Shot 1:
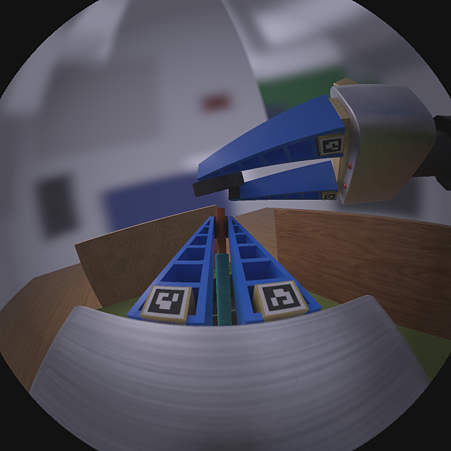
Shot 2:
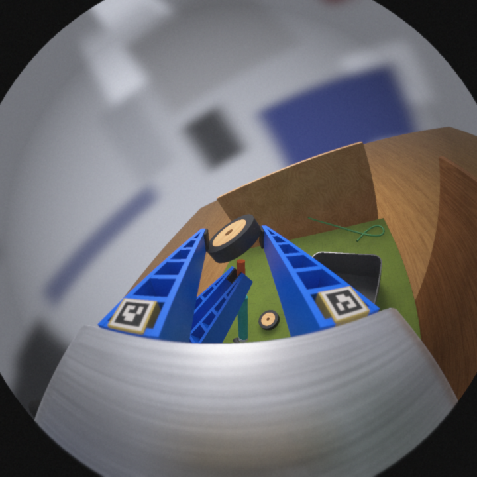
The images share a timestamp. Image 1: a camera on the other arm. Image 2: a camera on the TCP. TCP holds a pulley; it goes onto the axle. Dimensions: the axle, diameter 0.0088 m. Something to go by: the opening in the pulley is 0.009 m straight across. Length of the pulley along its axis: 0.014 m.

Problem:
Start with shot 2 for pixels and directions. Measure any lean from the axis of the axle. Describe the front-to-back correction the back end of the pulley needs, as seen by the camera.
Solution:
Leaning away from the camera
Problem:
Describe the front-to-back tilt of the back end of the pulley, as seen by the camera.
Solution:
Leaning toward the camera
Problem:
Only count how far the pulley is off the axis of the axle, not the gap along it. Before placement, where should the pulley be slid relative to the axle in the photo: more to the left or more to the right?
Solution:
It should be slid more to the right.
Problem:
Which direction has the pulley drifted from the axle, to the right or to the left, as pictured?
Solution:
It has drifted to the left.
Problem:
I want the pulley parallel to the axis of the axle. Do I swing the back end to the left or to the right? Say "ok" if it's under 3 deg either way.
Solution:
Right
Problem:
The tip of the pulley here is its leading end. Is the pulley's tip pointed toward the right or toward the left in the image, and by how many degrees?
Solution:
Toward the right, 32°
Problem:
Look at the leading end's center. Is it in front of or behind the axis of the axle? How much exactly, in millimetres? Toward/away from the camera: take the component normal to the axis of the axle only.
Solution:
2 mm in front
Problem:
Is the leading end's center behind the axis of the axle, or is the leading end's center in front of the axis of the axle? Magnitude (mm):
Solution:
2 mm in front
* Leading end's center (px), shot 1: [220, 190]
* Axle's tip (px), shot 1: [220, 209]
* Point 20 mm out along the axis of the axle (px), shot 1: [220, 192]
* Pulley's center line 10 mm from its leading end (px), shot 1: [217, 181]
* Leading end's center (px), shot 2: [237, 243]
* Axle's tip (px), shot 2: [240, 261]
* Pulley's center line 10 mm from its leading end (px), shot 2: [231, 235]
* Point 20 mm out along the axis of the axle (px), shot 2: [240, 242]
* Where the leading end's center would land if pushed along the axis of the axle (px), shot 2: [237, 262]
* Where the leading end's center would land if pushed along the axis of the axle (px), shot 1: [220, 207]
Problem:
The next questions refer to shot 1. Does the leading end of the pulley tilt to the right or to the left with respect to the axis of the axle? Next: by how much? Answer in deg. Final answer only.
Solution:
13 deg right
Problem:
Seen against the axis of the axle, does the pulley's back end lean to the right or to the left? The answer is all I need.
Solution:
Left
